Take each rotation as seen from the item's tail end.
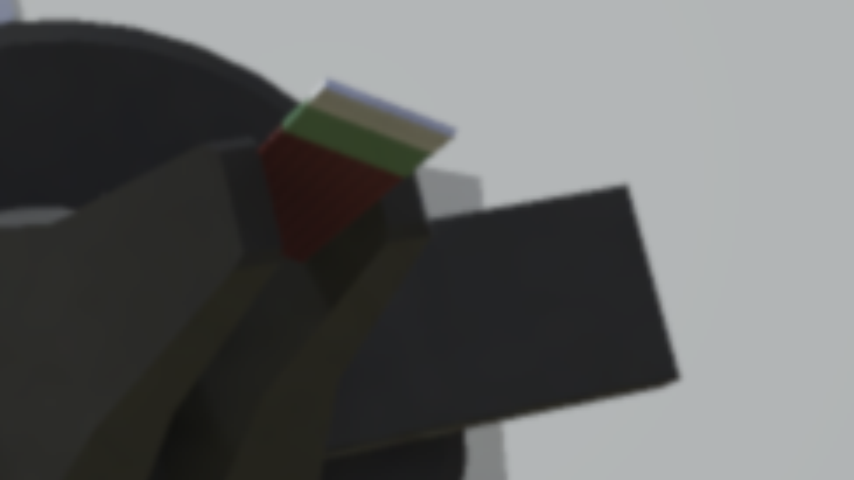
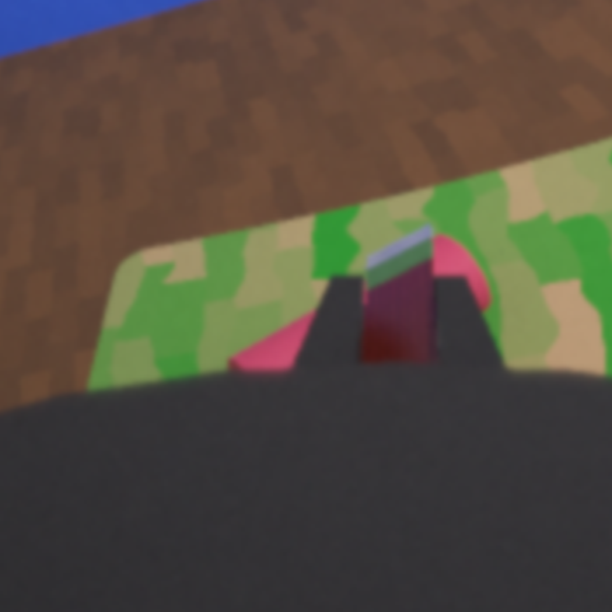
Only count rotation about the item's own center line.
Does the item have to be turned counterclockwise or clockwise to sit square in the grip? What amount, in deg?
clockwise, 31 degrees
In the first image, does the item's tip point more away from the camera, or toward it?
toward
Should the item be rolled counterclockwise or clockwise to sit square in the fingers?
clockwise
